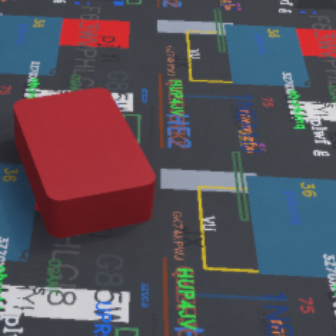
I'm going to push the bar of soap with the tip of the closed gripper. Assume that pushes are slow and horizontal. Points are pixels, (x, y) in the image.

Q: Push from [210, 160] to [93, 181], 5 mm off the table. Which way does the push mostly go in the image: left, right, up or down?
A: left

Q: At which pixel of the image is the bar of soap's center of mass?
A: [80, 158]

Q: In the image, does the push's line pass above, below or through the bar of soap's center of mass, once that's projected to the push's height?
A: Below it

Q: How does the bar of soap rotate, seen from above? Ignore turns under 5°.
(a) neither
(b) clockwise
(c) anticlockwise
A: b
